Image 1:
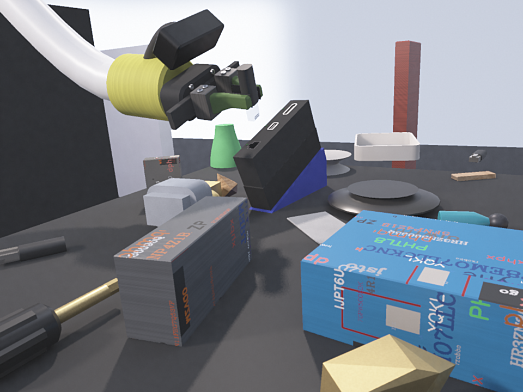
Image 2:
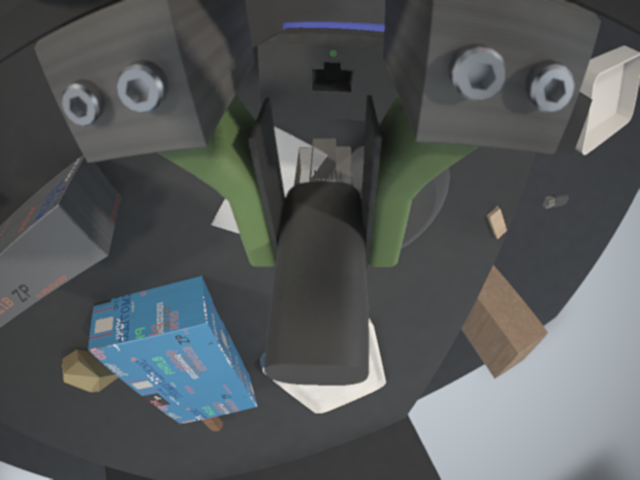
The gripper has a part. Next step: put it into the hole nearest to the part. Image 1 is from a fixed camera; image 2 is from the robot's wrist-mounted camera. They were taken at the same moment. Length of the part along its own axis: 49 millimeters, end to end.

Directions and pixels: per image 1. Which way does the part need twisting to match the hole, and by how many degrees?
Clockwise, 3°
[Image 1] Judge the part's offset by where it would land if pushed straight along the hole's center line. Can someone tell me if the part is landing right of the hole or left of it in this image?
It's landing right of it.
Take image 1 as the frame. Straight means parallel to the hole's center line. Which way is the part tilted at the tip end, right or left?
Left
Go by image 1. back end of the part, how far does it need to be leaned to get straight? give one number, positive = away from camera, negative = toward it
+4°
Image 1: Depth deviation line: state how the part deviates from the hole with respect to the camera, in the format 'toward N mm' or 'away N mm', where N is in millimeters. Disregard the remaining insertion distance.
toward 8 mm
